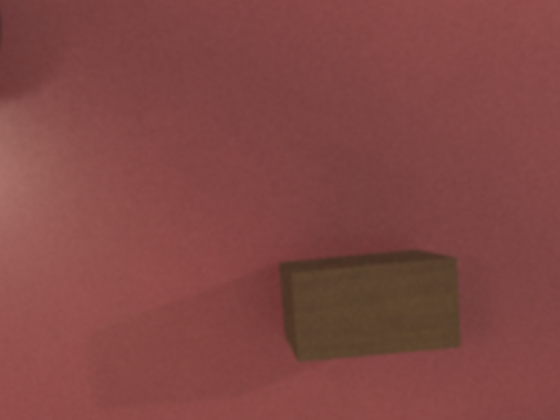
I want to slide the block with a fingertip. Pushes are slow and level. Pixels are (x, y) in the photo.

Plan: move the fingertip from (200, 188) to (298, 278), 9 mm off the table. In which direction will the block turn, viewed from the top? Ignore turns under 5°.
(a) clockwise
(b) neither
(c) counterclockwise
c
